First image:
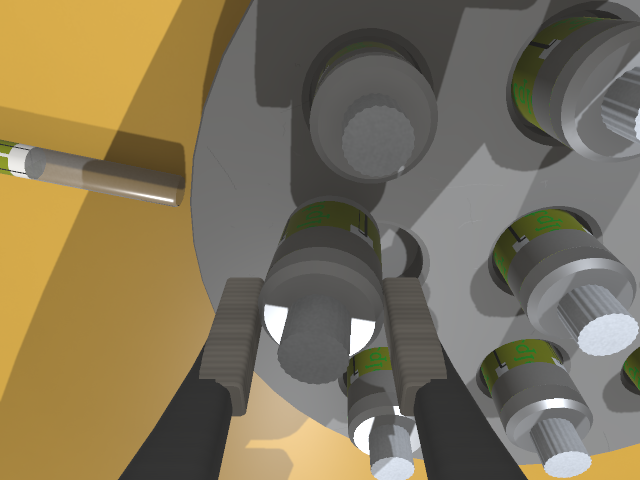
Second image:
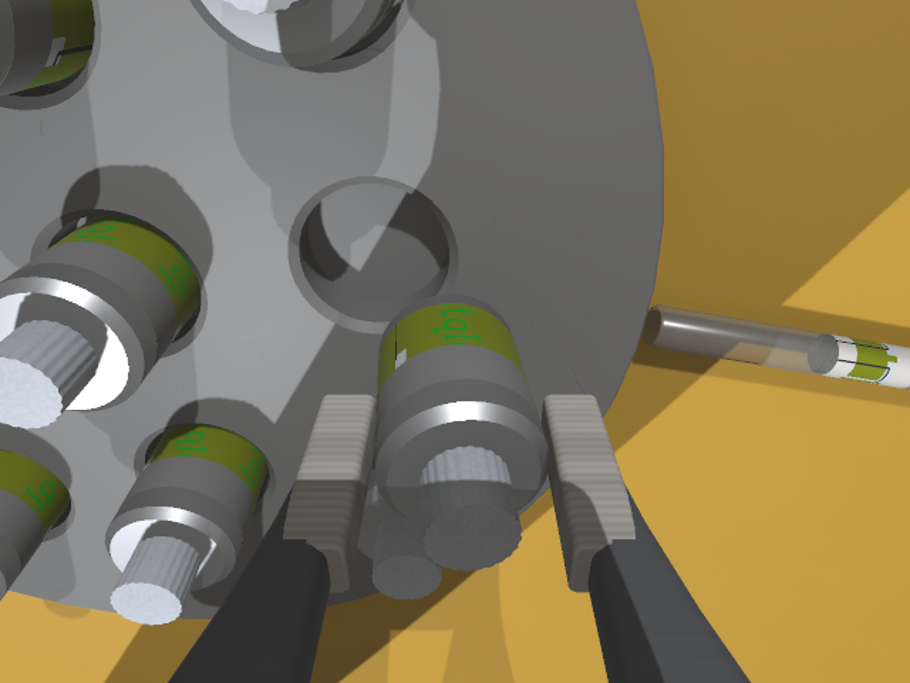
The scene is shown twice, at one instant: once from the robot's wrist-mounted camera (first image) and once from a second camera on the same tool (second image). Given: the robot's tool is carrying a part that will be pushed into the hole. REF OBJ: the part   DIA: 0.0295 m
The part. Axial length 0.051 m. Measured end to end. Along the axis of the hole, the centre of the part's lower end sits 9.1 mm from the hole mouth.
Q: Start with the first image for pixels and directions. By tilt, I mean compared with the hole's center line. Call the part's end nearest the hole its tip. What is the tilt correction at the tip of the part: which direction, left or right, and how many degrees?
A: Left, 3°
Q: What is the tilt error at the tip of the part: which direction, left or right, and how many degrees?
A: Right, 3°
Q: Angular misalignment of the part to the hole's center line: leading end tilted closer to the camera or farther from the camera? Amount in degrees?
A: 1° farther
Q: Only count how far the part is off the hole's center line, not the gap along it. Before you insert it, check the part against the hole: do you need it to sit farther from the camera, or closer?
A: Farther
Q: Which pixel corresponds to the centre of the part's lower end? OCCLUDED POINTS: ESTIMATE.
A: (332, 236)
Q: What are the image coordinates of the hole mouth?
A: (376, 267)
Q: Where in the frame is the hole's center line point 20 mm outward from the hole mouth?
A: (381, 304)
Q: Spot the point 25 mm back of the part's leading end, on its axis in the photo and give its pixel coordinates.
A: (324, 283)
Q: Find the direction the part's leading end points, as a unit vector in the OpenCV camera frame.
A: [0.09, -0.48, 0.87]
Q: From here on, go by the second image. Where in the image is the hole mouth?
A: (374, 261)
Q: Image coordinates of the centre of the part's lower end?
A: (446, 349)
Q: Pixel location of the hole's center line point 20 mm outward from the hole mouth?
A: (364, 304)
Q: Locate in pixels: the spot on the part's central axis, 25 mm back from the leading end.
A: (456, 422)
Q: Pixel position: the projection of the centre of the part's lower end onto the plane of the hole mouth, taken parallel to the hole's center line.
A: (445, 328)
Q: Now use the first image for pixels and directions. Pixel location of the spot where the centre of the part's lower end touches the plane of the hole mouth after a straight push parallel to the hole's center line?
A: (332, 223)
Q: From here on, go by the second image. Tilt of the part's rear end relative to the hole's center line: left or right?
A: right
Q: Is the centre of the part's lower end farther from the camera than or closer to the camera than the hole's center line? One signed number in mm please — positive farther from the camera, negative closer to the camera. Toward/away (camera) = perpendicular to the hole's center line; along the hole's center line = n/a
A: 15
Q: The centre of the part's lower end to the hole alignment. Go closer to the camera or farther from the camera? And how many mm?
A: 15 mm closer
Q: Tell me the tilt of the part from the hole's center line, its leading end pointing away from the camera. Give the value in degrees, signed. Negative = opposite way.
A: -1
